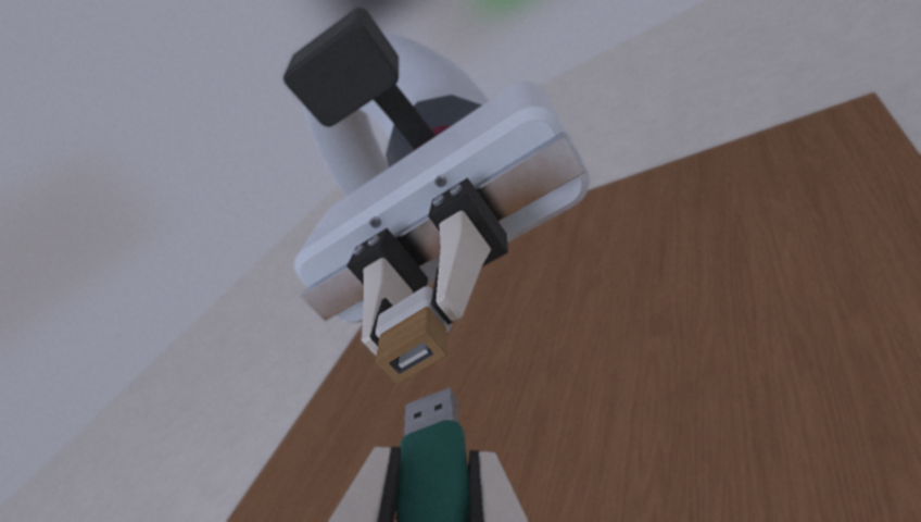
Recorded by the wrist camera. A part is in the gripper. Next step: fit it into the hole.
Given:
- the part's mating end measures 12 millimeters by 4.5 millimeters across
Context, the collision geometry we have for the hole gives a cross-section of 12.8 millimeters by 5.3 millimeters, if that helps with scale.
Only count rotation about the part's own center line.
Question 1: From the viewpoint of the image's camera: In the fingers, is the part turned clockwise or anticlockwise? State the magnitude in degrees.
26 degrees anticlockwise
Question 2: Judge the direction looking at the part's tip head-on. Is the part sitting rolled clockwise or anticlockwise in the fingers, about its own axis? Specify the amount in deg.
26 degrees clockwise
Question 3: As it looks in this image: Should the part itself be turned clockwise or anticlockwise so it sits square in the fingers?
clockwise
